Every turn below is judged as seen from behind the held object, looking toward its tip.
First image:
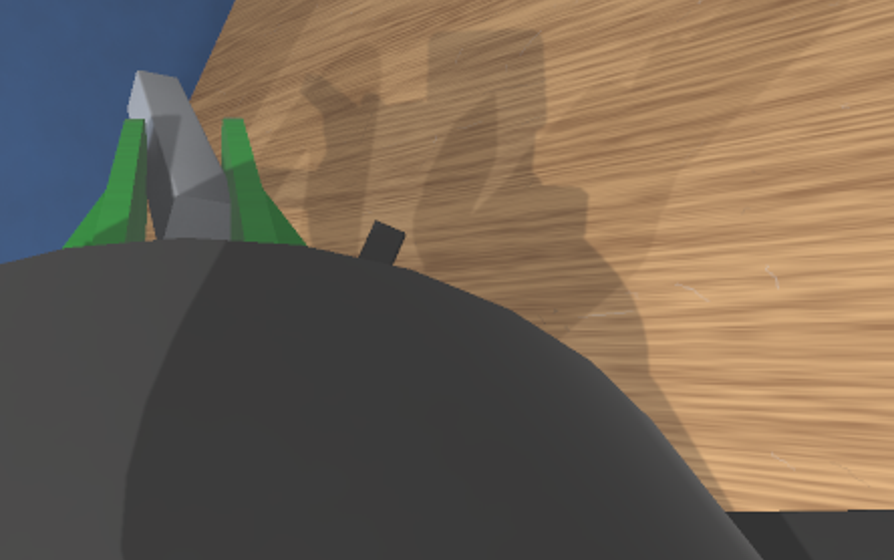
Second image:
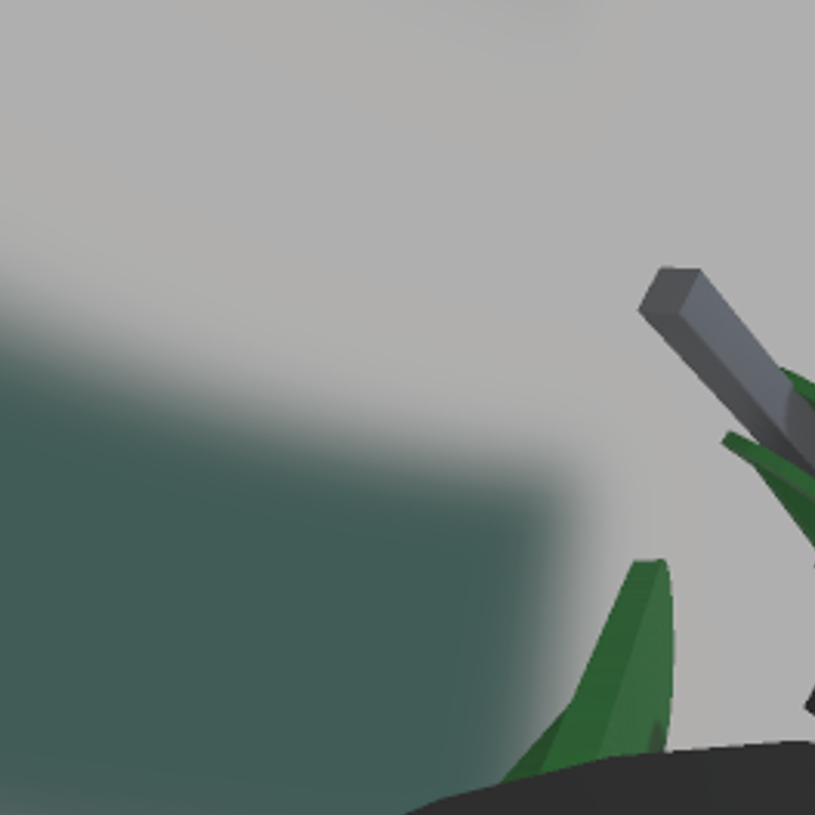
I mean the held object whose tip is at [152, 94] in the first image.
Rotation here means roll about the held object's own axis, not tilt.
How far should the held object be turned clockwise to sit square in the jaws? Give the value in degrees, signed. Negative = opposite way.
-15
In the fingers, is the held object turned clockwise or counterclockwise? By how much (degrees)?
clockwise, 15°
